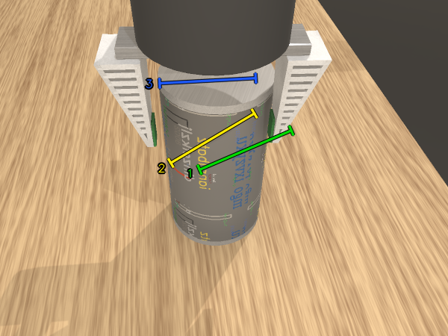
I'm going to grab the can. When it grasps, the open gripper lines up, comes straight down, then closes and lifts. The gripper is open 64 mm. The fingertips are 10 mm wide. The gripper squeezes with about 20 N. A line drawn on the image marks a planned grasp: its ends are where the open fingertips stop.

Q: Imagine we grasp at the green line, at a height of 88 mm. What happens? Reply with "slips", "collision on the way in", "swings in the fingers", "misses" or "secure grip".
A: slips
